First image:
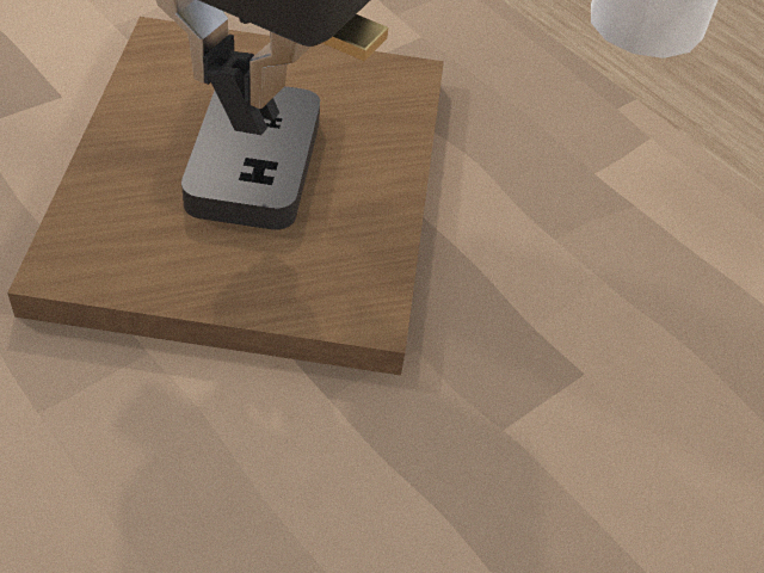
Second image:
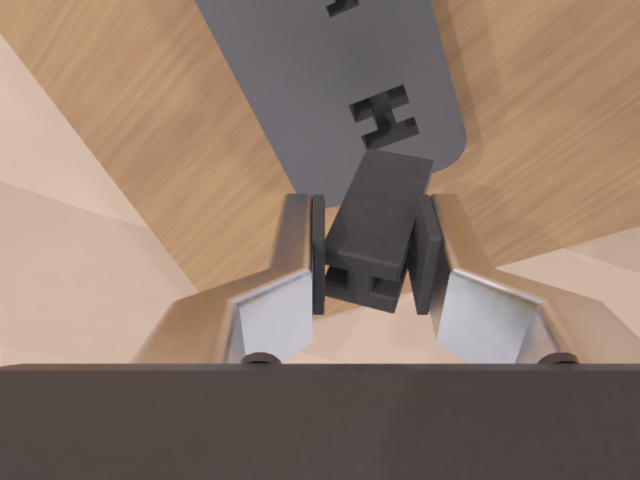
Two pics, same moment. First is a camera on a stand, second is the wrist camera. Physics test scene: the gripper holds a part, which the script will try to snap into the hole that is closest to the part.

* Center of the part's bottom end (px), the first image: (257, 122)
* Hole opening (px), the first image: (258, 171)
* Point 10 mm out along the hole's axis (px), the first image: (258, 155)
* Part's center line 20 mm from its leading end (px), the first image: (241, 87)
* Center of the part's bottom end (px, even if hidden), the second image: (397, 178)
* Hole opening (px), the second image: (384, 119)
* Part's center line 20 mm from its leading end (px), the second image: (376, 235)
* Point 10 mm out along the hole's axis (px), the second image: (388, 135)
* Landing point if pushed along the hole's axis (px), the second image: (385, 122)
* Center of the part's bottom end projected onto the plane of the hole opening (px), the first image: (258, 172)

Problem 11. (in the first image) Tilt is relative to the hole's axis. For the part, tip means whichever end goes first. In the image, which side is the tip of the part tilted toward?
Right

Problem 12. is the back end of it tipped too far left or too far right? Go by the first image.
left

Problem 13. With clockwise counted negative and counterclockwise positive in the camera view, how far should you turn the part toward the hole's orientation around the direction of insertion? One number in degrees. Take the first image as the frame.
+22.6°

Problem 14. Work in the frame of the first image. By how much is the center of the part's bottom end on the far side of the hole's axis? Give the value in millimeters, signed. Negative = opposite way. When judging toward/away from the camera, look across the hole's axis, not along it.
-0.8

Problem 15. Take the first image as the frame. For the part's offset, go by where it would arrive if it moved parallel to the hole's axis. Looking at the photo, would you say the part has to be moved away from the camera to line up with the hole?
Yes

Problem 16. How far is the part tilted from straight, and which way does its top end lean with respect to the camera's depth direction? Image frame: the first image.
3.9 degrees, top end away from the camera

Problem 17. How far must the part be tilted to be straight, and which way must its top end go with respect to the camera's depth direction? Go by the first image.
3.9 degrees, top end toward the camera
